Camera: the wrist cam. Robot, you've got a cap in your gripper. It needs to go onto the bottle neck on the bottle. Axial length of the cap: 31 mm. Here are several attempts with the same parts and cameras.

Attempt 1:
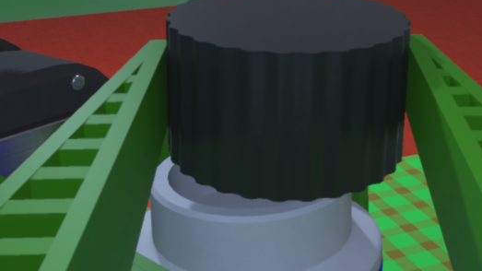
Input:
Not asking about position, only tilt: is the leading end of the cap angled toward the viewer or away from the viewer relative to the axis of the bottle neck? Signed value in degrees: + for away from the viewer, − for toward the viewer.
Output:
3

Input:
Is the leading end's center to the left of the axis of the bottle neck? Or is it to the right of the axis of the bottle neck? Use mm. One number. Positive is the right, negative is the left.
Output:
8.3
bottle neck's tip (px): (250, 170)
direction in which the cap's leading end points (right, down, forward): [-0.02, 0.97, 0.24]
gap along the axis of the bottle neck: 7.6 mm

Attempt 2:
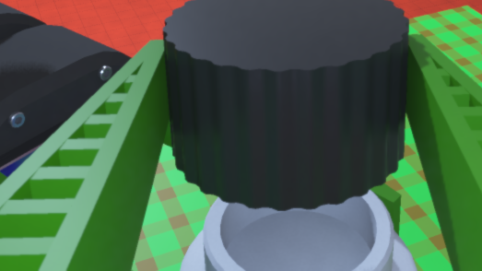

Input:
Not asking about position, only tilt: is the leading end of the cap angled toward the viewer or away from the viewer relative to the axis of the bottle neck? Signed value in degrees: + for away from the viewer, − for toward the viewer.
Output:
-7

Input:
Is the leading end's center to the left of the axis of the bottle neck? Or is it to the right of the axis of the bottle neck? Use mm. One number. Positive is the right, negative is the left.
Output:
-2.3
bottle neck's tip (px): (298, 224)
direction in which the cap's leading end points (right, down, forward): [0.02, 0.94, 0.33]
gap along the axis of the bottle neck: 25.6 mm

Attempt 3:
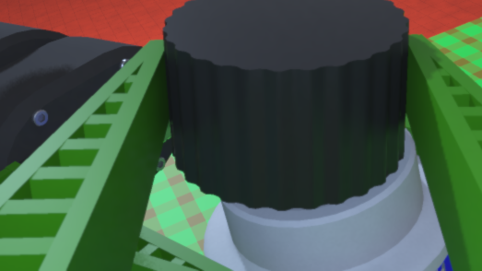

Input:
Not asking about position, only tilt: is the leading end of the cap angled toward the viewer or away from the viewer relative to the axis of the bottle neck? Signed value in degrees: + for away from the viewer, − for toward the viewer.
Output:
0

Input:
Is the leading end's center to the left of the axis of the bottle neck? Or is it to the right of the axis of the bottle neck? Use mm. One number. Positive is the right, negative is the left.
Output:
-5.0
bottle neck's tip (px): (313, 157)
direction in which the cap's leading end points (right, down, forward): [0.02, 0.94, 0.33]
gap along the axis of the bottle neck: 5.3 mm

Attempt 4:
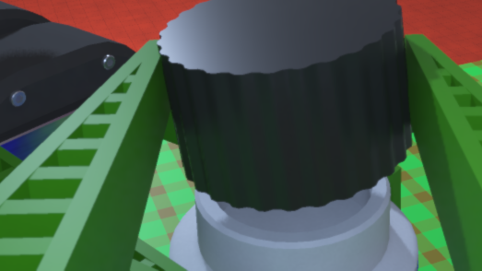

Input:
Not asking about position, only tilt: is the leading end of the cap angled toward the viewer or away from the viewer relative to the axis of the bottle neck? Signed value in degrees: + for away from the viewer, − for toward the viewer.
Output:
0

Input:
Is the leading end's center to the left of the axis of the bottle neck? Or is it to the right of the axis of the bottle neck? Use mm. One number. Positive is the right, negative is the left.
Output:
1.2
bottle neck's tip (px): (292, 182)
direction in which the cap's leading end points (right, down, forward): [0.13, 0.93, 0.33]
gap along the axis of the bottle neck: 13.4 mm

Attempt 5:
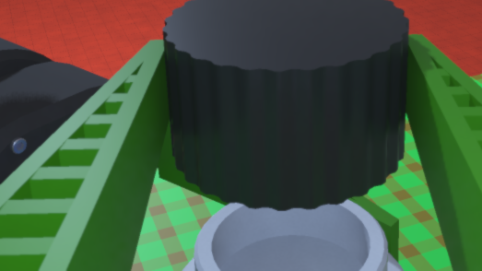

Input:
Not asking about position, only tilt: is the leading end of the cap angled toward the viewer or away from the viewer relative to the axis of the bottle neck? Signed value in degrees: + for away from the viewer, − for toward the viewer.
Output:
0

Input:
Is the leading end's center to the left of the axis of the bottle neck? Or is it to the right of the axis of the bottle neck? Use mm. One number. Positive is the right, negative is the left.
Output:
0.0
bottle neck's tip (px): (290, 240)
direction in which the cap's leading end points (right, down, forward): [0.02, 0.94, 0.33]
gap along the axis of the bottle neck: 27.8 mm

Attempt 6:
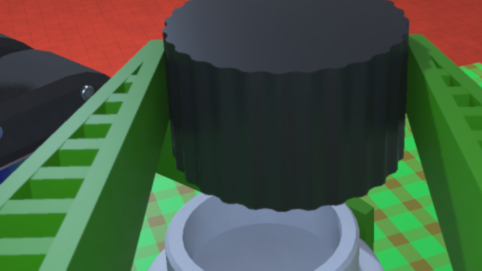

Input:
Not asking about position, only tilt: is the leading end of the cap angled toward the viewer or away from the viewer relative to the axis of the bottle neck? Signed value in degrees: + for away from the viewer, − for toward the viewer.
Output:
0

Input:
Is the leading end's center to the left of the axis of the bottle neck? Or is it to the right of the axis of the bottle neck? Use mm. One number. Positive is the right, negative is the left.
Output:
6.9
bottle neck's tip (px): (262, 228)
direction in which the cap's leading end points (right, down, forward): [0.02, 0.94, 0.34]
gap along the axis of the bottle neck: 24.3 mm

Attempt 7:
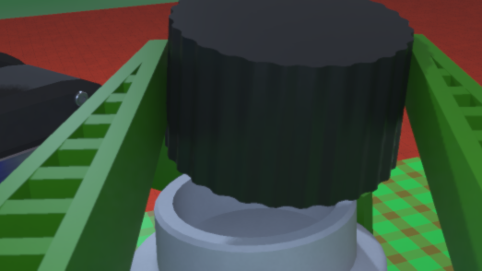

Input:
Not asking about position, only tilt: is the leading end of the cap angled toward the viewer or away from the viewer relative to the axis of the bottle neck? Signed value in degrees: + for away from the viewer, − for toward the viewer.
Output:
7

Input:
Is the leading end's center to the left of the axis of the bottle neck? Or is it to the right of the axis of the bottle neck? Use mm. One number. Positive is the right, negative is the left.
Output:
6.4
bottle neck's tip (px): (255, 195)
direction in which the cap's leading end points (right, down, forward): [-0.08, 0.95, 0.30]
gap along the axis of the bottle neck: 13.2 mm

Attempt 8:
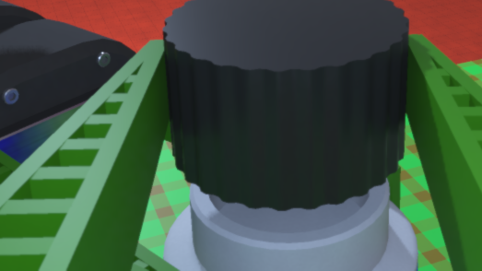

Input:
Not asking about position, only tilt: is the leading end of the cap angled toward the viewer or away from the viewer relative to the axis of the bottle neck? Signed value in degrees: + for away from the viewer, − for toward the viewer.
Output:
0

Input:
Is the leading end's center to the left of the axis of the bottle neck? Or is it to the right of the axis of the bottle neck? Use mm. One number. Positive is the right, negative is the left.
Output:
0.0
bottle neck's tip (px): (289, 181)
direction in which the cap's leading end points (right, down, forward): [0.02, 0.94, 0.33]
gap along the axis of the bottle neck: 10.9 mm
